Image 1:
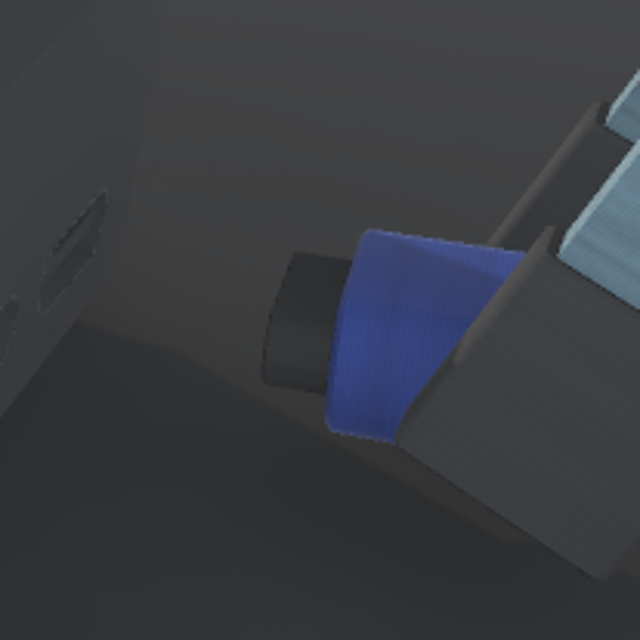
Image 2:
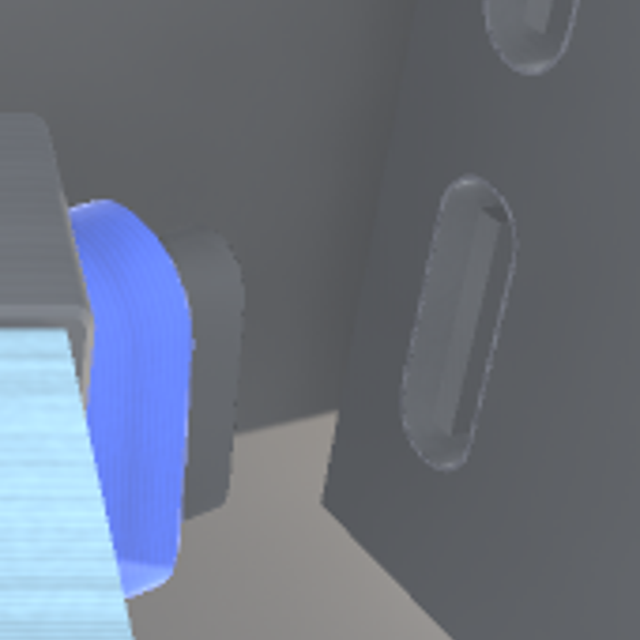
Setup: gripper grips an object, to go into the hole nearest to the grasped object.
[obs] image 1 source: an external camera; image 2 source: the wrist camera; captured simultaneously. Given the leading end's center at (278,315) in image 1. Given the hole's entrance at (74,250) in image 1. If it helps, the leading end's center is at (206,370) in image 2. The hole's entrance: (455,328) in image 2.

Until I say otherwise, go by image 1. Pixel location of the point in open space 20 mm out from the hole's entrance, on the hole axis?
(276,309)
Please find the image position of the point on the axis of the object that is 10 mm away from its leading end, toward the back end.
(388,333)
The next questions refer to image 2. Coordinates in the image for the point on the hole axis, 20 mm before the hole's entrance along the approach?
(211,382)
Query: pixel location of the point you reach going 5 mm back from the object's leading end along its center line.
(145,392)
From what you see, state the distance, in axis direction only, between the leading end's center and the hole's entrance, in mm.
20.5 mm
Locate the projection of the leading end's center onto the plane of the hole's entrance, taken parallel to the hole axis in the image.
(457,314)
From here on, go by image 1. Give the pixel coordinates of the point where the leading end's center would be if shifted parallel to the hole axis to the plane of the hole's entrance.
(70,255)
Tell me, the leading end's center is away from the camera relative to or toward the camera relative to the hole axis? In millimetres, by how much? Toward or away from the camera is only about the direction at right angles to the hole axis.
Toward, 1.0 mm
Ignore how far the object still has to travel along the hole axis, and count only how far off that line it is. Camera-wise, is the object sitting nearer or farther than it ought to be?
nearer
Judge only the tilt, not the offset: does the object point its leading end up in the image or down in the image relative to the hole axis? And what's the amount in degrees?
Down, 7°
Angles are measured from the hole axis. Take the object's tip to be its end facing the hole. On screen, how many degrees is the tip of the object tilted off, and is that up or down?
7°, down
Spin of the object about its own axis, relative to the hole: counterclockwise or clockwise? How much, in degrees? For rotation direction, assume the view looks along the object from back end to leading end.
0°
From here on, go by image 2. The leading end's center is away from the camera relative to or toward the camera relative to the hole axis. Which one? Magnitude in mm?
Toward, 0.6 mm
